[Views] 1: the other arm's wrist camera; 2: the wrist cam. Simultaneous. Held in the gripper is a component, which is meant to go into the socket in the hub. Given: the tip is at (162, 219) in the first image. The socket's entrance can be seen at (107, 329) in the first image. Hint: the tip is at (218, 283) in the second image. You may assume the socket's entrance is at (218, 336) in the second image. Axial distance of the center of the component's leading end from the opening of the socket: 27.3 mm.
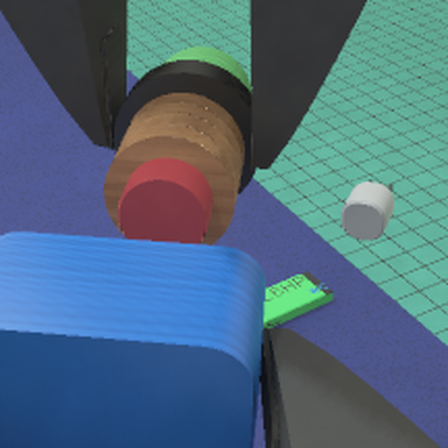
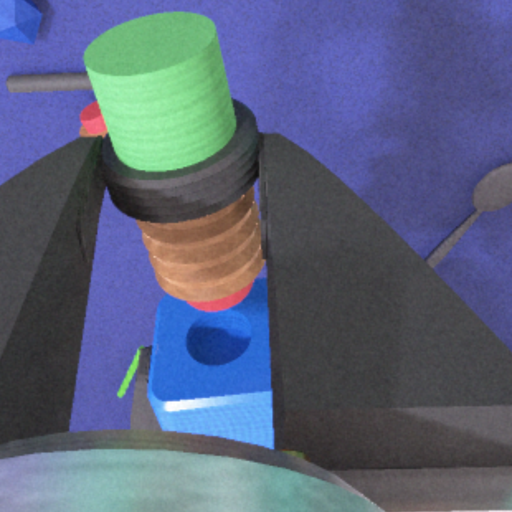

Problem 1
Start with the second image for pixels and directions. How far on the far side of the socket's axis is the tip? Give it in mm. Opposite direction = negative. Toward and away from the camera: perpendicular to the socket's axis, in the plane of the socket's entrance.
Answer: -7.0
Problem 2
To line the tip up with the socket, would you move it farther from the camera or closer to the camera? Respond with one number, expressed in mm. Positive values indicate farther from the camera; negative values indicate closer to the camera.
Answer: +7.0
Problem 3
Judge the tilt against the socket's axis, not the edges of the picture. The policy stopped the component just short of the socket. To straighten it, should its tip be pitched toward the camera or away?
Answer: Its tip should be pitched away from the camera.
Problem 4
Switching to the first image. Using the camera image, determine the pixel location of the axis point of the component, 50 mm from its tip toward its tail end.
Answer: (195, 119)
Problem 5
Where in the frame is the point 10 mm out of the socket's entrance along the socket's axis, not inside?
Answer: (118, 295)
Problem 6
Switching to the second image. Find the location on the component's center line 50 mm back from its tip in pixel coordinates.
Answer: (168, 108)
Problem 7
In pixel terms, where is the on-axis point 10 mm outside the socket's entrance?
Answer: (211, 312)
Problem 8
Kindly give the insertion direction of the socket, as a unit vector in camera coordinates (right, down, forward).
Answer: [0.17, 0.80, 0.58]
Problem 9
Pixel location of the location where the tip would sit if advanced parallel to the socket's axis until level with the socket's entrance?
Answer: (237, 352)
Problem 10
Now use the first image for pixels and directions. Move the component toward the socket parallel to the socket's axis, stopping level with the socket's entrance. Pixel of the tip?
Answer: (135, 303)
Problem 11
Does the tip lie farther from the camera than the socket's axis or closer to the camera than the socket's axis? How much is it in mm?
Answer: closer, 7.2 mm
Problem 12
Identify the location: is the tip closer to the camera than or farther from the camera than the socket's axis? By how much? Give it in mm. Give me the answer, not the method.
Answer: closer, 7.2 mm
